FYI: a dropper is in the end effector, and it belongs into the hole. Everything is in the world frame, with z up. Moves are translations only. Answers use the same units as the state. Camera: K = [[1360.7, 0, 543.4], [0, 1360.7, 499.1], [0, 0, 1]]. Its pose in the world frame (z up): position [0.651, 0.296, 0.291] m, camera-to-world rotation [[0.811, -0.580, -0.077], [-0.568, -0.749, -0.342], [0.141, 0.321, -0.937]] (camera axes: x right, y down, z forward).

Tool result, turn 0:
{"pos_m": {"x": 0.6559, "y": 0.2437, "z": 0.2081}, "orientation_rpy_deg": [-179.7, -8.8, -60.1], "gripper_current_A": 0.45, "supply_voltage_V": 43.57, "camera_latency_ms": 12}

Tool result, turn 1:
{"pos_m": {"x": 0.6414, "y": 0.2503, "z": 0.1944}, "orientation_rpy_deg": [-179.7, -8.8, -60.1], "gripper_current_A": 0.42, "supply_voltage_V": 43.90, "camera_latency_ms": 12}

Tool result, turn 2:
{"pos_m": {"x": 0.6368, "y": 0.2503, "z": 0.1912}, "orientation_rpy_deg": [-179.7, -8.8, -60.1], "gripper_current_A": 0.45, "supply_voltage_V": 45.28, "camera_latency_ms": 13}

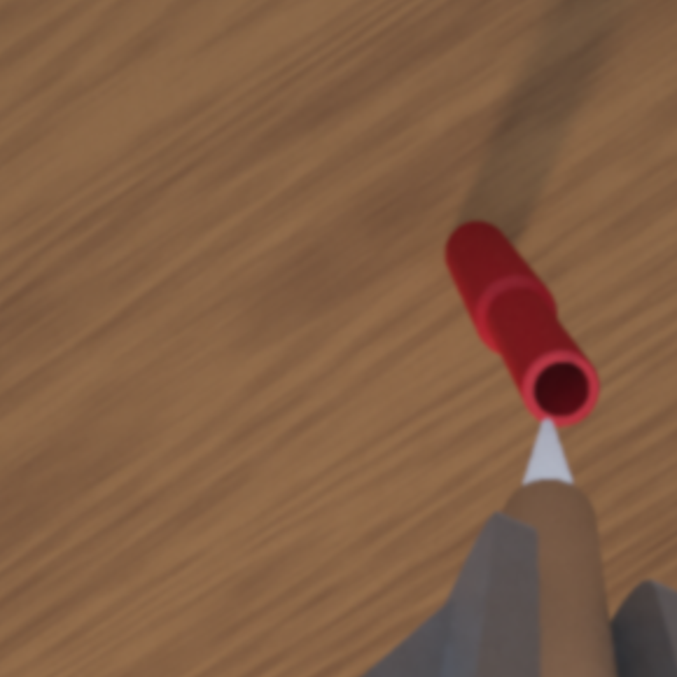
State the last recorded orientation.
[-179.7, -8.8, -60.1]
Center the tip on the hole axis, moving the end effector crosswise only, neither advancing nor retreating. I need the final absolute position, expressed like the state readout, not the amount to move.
{"x": 0.6410, "y": 0.2524, "z": 0.1912}
